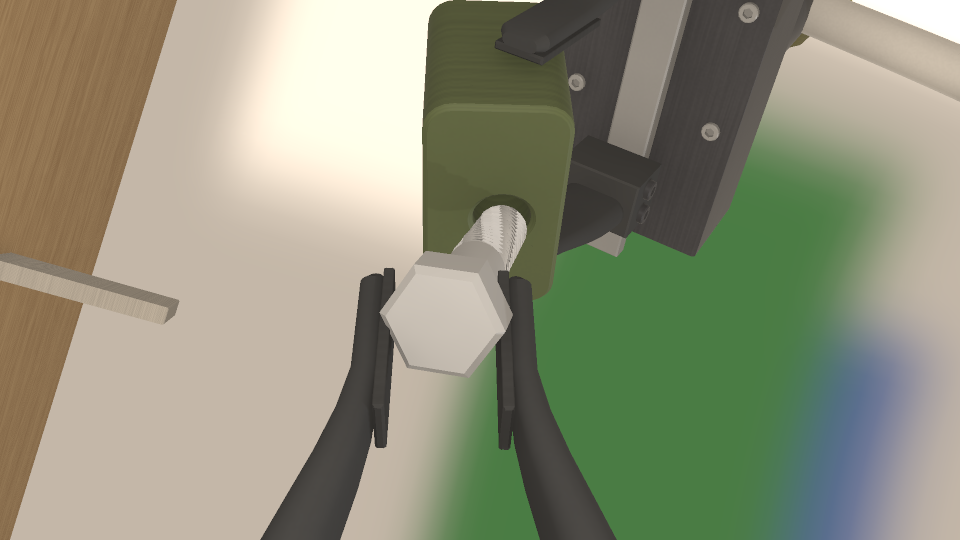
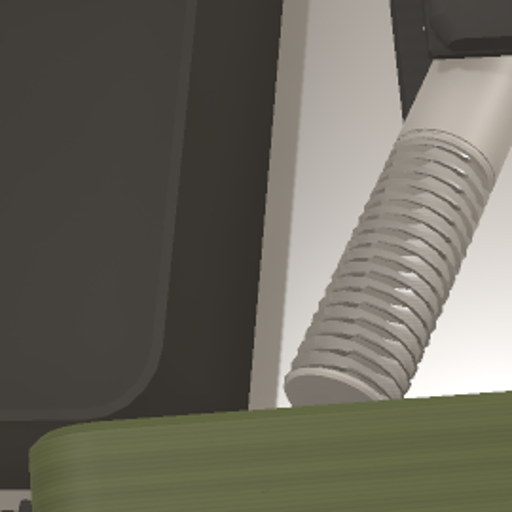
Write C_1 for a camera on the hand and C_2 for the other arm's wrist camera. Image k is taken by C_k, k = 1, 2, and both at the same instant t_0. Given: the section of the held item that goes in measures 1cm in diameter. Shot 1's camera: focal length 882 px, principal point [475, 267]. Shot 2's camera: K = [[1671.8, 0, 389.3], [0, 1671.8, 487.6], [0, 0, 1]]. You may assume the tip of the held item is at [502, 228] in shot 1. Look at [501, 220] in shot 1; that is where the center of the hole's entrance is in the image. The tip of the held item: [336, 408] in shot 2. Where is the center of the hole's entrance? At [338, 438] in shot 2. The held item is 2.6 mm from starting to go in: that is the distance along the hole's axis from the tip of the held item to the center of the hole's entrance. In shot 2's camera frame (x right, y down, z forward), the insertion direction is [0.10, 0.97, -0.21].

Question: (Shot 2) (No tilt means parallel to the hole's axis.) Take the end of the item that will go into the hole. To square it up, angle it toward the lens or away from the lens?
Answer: Away from the lens

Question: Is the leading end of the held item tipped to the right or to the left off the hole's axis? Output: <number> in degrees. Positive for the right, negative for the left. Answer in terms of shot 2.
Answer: -26

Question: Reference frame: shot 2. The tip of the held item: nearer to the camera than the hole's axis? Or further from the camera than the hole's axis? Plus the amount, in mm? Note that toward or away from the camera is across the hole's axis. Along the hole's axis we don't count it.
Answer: 0.0 mm

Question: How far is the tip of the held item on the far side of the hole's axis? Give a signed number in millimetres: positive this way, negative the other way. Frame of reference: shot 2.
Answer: 0.0
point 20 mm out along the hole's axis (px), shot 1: [504, 295]
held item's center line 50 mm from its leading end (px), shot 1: [443, 318]
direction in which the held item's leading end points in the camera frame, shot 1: [0.19, -0.29, 0.94]
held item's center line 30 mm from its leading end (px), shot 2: [455, 139]
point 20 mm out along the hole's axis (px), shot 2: [316, 210]
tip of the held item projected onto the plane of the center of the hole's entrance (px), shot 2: [339, 438]
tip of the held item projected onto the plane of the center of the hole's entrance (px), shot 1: [501, 219]

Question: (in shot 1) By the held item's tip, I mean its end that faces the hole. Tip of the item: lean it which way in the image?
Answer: Left

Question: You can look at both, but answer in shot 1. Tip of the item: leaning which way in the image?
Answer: Right
